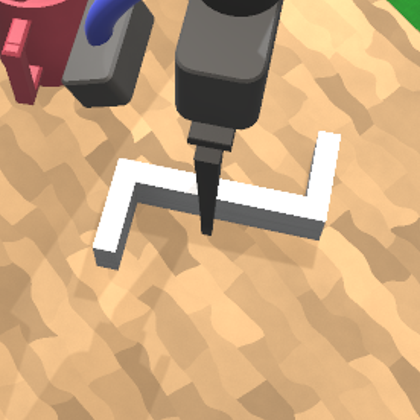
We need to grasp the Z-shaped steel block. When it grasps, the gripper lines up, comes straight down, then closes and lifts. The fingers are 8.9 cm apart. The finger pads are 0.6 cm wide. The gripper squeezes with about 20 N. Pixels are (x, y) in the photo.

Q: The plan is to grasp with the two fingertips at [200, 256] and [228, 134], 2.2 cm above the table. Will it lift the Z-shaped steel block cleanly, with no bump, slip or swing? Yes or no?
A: Yes
